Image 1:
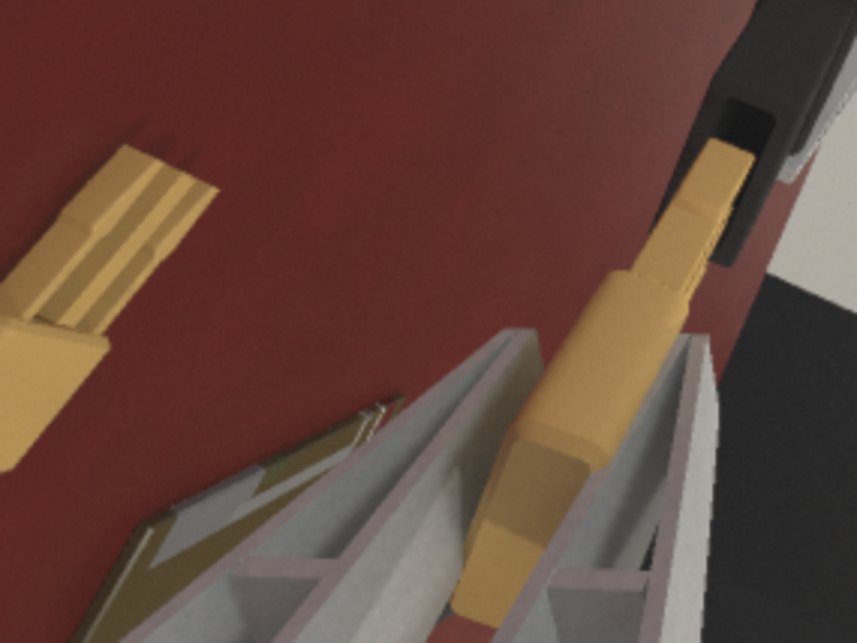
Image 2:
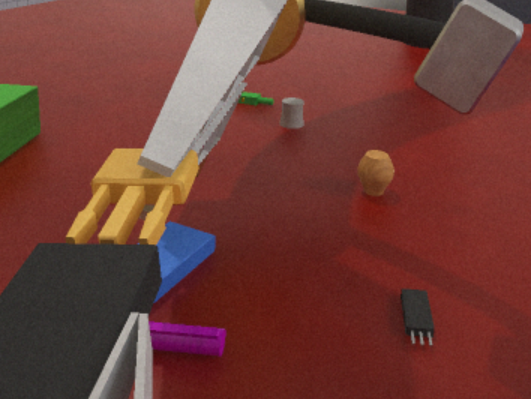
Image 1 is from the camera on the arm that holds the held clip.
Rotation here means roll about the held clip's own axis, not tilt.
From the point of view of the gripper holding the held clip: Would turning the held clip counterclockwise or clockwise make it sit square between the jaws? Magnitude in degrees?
counterclockwise, 25.8°
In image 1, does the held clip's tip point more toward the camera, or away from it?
away
